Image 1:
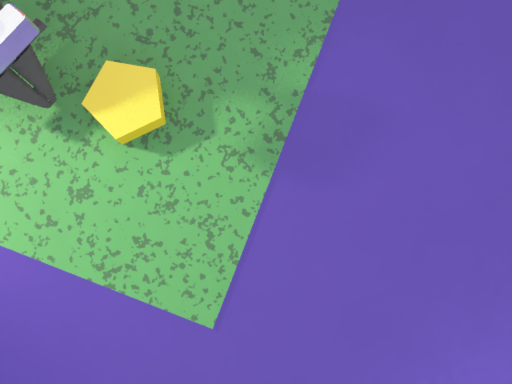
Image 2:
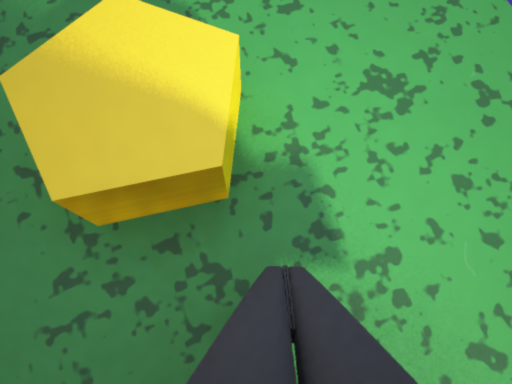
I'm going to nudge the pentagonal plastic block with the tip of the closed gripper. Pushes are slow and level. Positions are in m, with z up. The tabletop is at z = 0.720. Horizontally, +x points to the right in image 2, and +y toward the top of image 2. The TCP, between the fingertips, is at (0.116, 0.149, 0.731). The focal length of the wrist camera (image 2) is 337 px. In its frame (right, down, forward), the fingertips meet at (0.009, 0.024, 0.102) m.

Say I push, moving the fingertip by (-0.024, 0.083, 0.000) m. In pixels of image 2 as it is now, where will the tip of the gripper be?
(215, 49)

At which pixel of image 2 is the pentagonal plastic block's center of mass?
(141, 113)

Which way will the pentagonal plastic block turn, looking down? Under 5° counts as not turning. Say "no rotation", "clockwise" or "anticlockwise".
anticlockwise
